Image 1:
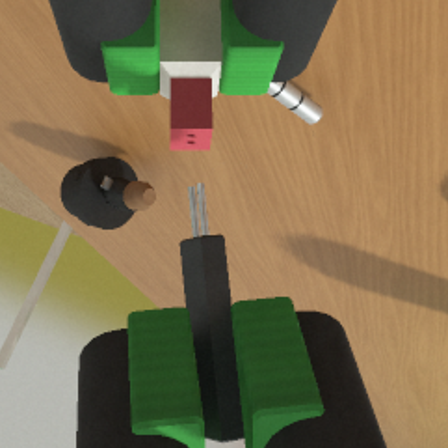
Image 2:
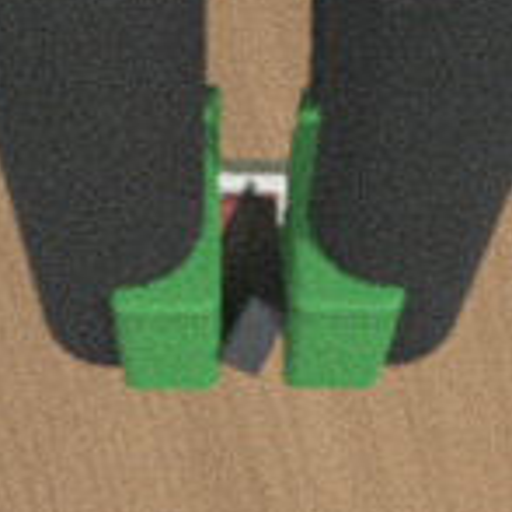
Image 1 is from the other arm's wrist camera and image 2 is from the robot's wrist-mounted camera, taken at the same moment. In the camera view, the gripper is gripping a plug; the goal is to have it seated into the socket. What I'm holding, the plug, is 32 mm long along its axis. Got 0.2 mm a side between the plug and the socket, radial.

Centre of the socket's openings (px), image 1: [190, 139]
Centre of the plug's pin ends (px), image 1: [195, 185]
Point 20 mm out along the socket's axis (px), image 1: [192, 275]
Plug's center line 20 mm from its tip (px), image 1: [211, 337]
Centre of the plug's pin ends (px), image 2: [244, 196]
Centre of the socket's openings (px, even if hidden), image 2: [246, 246]
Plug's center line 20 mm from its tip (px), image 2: [249, 276]
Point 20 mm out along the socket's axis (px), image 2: [230, 289]
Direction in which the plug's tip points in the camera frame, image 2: [0.01, -0.52, 0.85]
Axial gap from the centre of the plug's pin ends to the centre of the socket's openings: 9.2 mm
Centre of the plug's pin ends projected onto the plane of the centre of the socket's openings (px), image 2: [250, 181]
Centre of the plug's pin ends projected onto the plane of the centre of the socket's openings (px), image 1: [194, 122]
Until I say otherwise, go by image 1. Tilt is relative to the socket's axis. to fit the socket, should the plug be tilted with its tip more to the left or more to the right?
right
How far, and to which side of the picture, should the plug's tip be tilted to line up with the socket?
5° to the right
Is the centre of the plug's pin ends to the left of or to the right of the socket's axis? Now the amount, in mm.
0.7 mm right
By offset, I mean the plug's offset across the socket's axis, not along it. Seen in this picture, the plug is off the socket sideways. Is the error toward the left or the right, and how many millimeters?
Toward the right, 0.7 mm
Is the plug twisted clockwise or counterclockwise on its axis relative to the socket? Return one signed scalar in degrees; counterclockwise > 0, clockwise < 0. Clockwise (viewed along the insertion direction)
-25
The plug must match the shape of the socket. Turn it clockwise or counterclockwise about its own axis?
Counterclockwise
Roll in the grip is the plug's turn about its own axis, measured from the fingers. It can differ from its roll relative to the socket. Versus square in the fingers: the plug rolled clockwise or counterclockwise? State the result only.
Clockwise
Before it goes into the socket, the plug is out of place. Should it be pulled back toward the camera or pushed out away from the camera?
Pushed out
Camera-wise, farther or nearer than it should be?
Nearer
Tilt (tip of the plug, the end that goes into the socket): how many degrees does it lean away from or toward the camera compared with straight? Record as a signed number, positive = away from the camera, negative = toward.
-10°
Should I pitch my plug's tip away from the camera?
Yes.
